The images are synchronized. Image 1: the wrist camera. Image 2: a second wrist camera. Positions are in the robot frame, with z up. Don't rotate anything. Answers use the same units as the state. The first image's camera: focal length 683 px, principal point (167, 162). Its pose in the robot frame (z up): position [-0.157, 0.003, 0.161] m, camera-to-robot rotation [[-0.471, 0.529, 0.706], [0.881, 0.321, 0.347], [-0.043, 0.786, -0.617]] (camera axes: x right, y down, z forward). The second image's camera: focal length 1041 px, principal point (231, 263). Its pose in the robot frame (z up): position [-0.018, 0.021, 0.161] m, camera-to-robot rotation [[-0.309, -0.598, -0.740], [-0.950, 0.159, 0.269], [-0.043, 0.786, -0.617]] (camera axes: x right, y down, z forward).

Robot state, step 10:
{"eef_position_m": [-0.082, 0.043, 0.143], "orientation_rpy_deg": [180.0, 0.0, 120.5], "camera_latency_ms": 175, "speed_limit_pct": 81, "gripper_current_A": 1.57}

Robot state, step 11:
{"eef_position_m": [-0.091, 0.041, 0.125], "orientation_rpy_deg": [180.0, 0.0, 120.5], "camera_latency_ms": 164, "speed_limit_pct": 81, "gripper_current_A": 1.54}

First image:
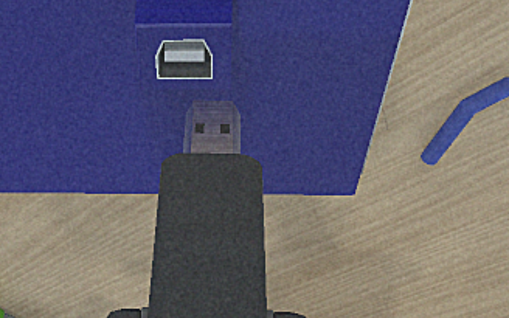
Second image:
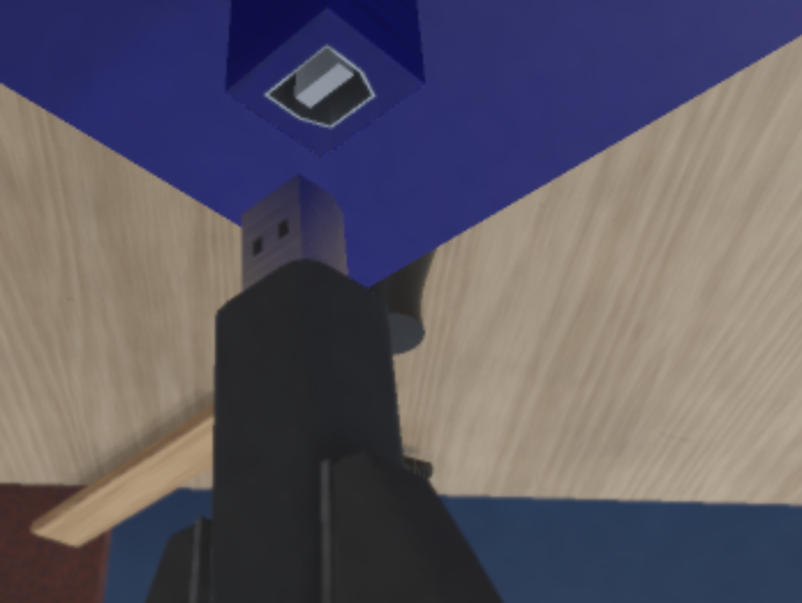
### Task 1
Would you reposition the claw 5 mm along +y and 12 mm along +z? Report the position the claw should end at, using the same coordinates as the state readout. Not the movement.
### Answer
[-0.091, 0.046, 0.137]
